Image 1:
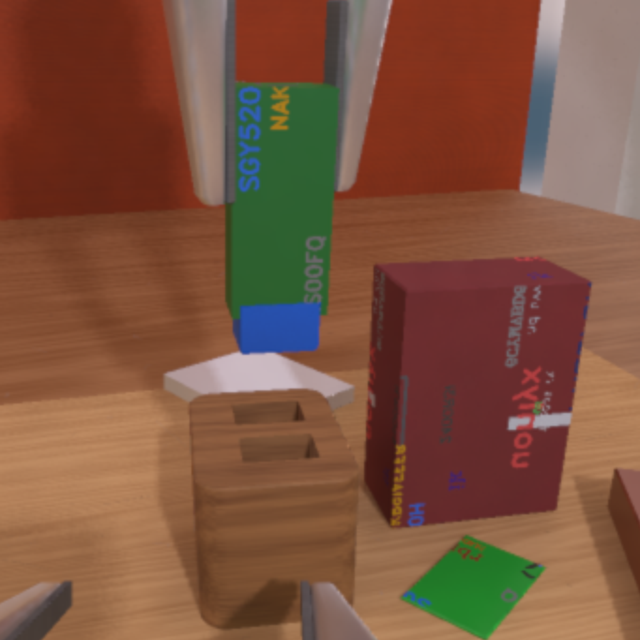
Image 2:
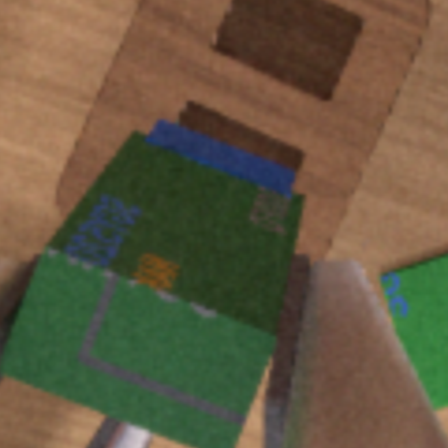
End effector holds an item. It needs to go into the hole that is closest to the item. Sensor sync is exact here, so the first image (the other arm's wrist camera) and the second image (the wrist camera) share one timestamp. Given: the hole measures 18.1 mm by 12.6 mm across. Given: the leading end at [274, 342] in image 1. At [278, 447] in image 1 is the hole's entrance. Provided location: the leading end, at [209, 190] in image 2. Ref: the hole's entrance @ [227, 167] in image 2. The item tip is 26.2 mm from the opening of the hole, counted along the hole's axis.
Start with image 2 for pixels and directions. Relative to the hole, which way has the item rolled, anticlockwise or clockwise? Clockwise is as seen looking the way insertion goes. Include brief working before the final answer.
Across its leading end, its midline runs from [144, 165] to [275, 216]
Matched to the hole, that would run from [145, 161] to [274, 219]
So it's rolled about 3° anticlockwise
=> anticlockwise

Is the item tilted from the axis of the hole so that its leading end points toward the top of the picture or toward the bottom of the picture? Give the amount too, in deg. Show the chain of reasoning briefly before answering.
Leading end at [209, 190]
50 mm back along its center line: [147, 332]
If it were straight, that would be at [152, 300]
The difference has a component of 32.8 px toward the bottom of the picture
At about 11.61 px/mm, that's 32.8 / 11.61 = 2.8 mm
Its rear end leans asin(2.8 / 50) = 3° that way, so its leading end points toward the top of the picture
=> up, 3 degrees

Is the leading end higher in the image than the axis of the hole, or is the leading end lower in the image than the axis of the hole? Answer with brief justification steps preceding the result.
Leading end at [209, 190], hole at [227, 167]
Gap along the axis ≈ 26.2 mm
Pushed straight in, it lands at [229, 154]
Its miss has a component of 13.6 px toward the top of the picture
Scale that way ≈ 7.4 px/mm
Offset = 13.6 / 7.4 = 1.8 mm
=> higher

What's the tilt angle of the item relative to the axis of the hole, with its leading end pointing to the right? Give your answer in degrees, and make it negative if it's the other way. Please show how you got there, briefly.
Leading end at [209, 190]
50 mm back along its center line: [147, 332]
If it were straight, that would be at [152, 300]
The difference has a component of 5.1 px to the left
At about 11.43 px/mm, that's 5.1 / 11.43 = 0.4 mm
Its rear end leans asin(0.4 / 50) = 0° that way
=> 0

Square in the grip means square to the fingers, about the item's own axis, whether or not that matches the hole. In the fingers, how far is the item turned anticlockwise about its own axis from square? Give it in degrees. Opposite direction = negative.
-21

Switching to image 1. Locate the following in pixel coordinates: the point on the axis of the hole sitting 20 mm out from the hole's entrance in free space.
[278, 370]

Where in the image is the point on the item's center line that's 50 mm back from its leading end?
[279, 113]

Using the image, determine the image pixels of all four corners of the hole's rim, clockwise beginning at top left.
[238, 438], [310, 433], [320, 457], [242, 463]

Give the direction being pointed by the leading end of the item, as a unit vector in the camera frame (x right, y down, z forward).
[-0.03, 0.91, 0.41]

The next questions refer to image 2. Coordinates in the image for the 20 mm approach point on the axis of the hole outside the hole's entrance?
[213, 196]

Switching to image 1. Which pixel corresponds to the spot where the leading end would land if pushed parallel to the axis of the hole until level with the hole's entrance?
[274, 444]
